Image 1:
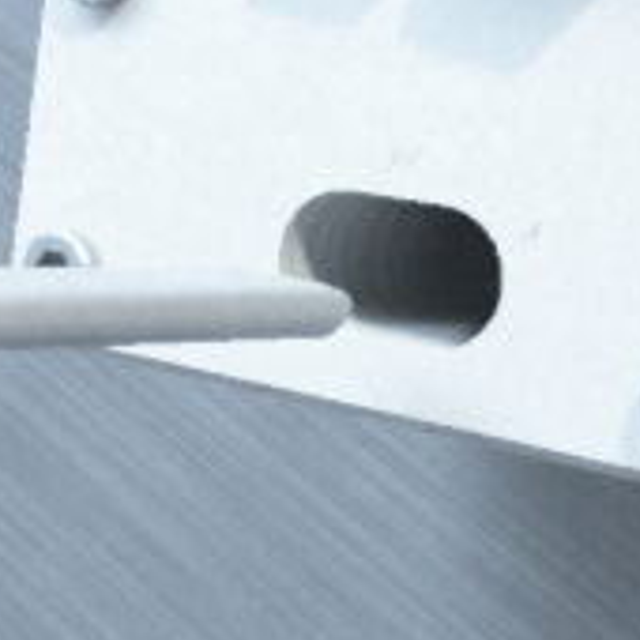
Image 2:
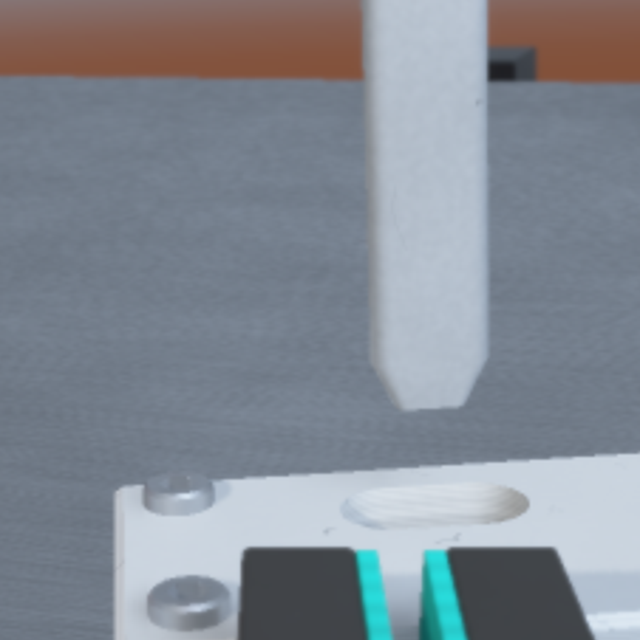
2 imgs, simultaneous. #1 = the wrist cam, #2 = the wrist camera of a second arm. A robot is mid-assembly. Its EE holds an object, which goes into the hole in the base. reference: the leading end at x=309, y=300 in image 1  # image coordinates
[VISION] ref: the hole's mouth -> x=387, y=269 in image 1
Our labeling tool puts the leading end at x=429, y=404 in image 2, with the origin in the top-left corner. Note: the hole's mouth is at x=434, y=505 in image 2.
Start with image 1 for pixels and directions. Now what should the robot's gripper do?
It's lined up and straight, so guide it straight in.
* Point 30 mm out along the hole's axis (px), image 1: x=96, y=273
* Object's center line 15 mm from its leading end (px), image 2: x=427, y=226
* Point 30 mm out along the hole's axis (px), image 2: x=429, y=145
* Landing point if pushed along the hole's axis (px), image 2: x=431, y=497
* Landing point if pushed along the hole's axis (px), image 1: x=382, y=298
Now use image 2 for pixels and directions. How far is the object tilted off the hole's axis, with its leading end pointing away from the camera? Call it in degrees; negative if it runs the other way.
0
